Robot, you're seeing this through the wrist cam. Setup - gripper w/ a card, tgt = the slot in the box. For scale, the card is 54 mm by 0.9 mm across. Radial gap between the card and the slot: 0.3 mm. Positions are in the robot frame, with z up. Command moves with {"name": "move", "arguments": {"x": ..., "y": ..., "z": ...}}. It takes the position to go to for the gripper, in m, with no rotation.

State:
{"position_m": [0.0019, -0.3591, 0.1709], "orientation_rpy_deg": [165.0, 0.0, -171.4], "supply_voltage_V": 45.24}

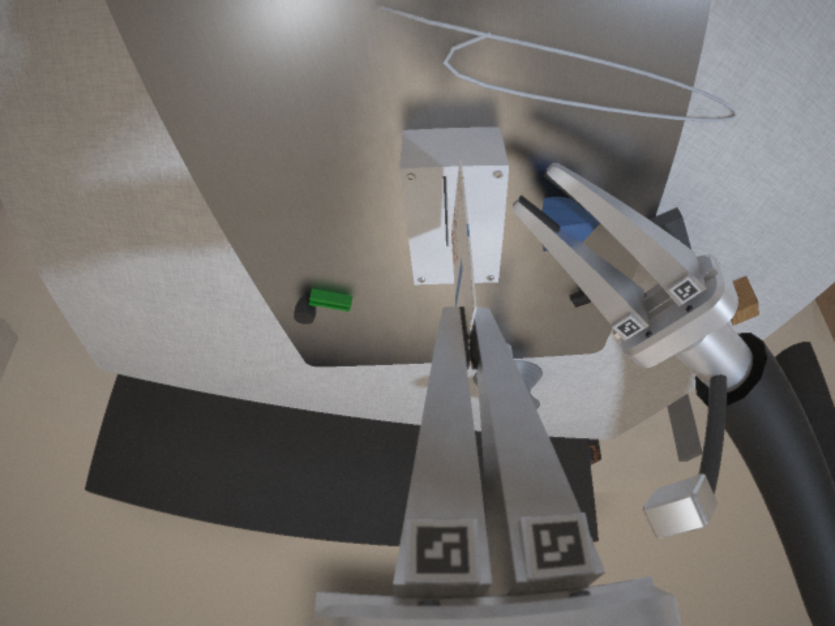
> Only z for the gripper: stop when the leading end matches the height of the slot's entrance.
{"name": "move", "arguments": {"x": 0.0019, "y": -0.3591, "z": 0.1603}}
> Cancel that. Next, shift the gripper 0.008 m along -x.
{"name": "move", "arguments": {"x": -0.0061, "y": -0.3591, "z": 0.1709}}
